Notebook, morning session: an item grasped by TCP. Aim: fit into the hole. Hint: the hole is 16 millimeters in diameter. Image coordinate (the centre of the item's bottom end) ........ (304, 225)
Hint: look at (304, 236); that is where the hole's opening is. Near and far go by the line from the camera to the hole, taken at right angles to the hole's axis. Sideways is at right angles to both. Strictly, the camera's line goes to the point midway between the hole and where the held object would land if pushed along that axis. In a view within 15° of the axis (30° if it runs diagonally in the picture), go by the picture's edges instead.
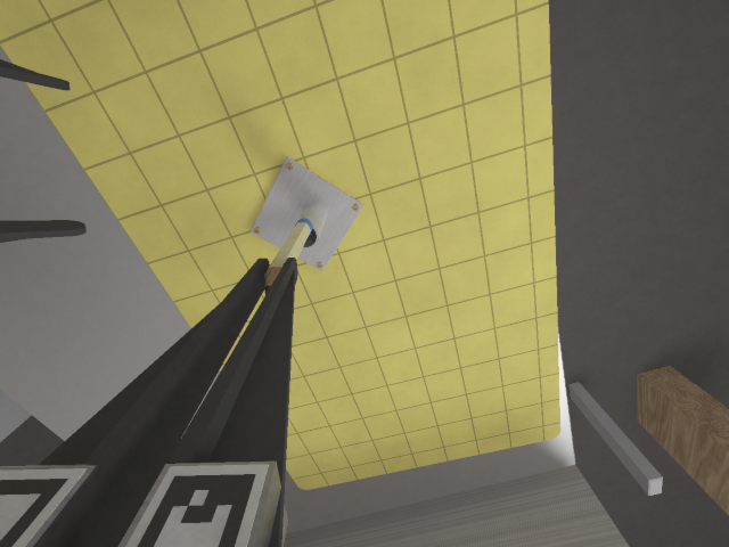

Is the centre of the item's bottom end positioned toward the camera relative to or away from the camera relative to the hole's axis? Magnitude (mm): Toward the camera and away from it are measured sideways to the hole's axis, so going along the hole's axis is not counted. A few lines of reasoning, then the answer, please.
Leading end at (304, 225), hole at (304, 236)
Gap along the axis ≈ 0.4 mm
Pushed straight in, it lands at (304, 225)
Its miss has a component of 9.3 px toward the camera
Scale that way ≈ 1.42 px/mm
Offset = 9.3 / 1.42 = 6.5 mm
Answer: Toward, 6.5 mm
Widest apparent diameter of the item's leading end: 14 px
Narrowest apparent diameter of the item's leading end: 12 px
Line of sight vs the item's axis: 19°
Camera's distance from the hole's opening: 20.6 cm
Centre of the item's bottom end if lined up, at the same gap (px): (304, 236)
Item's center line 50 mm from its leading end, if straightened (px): (289, 253)
